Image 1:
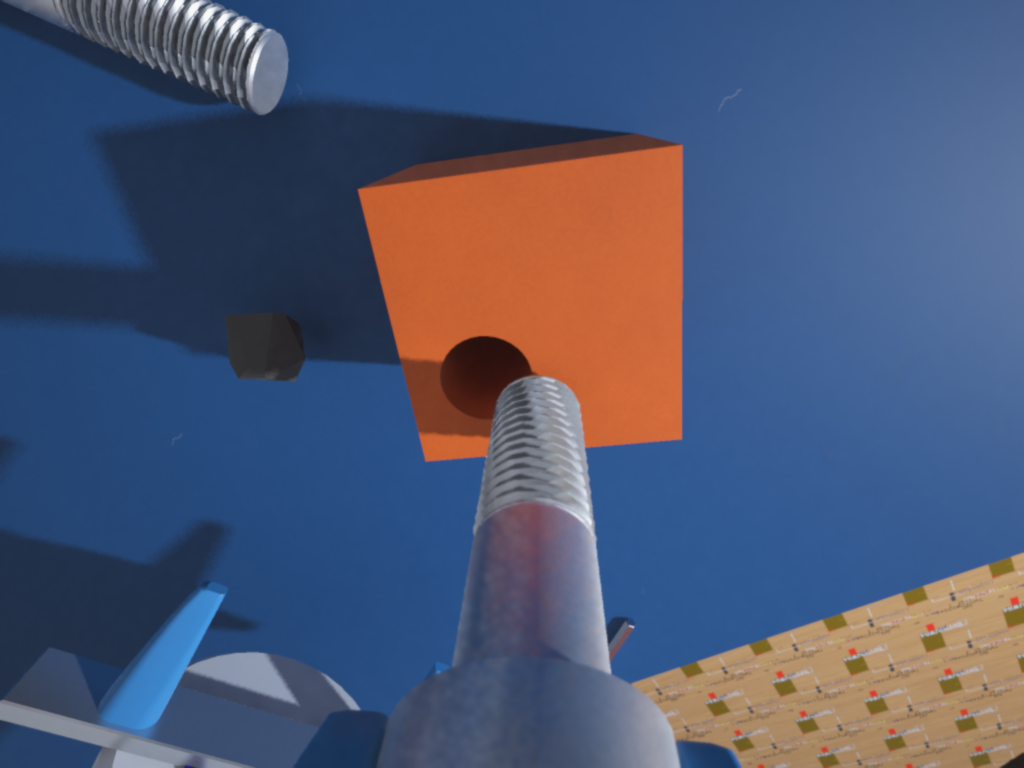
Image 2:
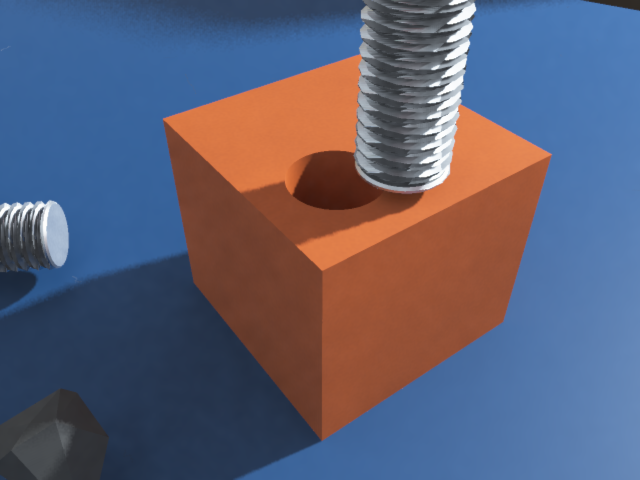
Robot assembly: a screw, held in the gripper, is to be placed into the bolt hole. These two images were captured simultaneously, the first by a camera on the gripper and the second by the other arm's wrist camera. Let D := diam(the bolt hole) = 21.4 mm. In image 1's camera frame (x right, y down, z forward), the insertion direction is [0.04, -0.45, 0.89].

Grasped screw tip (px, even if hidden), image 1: (537, 411)
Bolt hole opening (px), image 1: (486, 379)
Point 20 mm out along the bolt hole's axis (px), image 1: (476, 423)
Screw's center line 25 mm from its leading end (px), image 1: (535, 476)
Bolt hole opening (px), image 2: (335, 178)
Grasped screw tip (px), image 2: (401, 167)
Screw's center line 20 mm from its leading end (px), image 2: (410, 78)
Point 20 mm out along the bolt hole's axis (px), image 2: (337, 91)
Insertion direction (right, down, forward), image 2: [0.00, 0.75, 0.66]
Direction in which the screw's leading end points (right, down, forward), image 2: [0.00, 0.75, 0.66]
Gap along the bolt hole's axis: 2.8 mm
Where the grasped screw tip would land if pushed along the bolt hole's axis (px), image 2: (400, 178)
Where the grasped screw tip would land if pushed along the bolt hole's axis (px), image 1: (537, 405)
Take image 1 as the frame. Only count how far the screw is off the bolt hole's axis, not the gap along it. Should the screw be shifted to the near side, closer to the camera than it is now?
Yes
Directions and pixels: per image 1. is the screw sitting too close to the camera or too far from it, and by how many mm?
too far from the camera, 5.3 mm
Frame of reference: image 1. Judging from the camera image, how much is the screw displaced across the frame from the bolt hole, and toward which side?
12.5 mm toward the right
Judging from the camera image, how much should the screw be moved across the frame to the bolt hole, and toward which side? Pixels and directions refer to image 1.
12.5 mm toward the left
